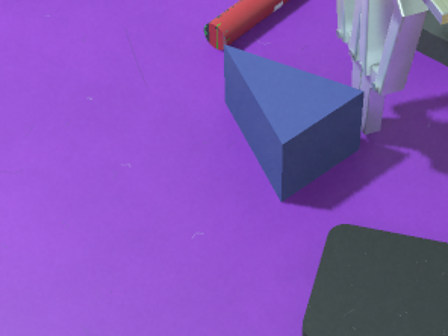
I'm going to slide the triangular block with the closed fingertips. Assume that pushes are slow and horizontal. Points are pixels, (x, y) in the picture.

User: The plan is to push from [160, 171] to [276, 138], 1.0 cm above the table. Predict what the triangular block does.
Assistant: It slides along with almost no turn.
